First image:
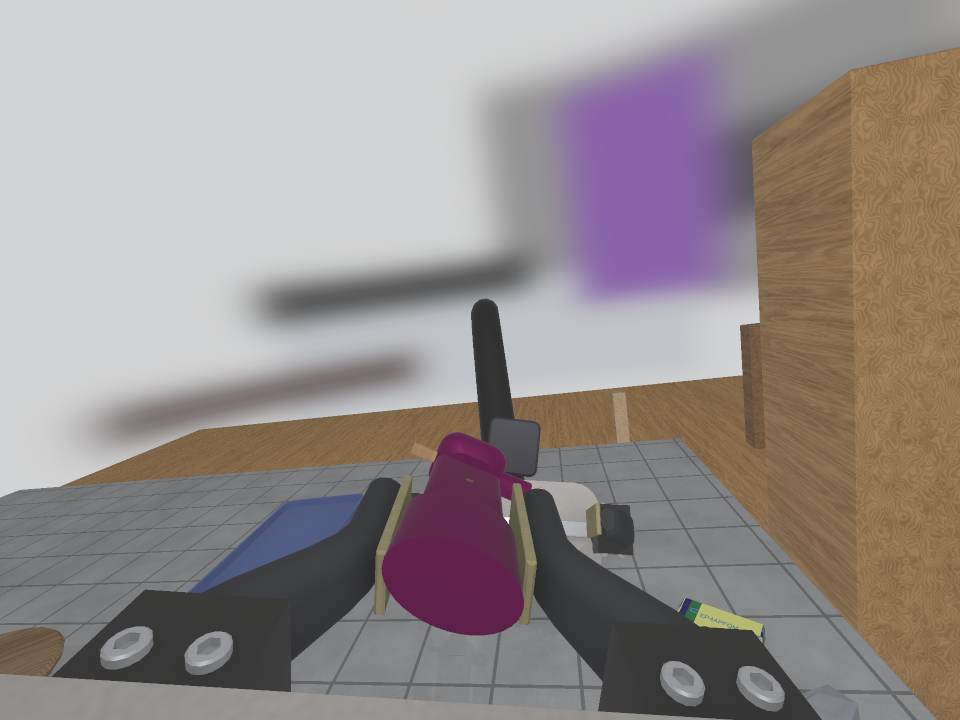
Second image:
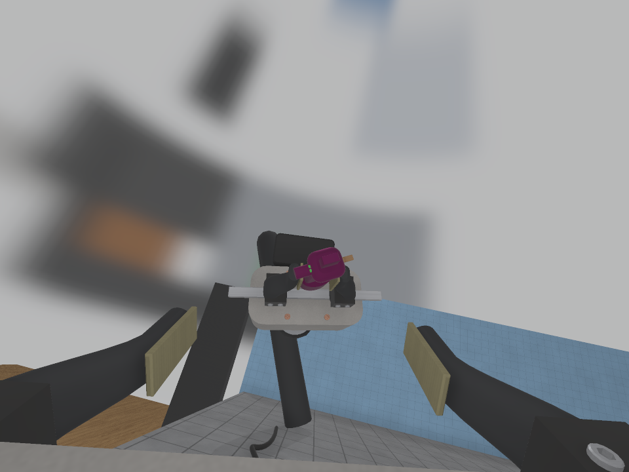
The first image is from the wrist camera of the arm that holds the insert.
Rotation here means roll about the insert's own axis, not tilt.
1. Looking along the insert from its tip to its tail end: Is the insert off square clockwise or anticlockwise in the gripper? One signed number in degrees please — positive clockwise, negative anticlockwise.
-18
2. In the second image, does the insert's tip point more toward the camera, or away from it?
Toward
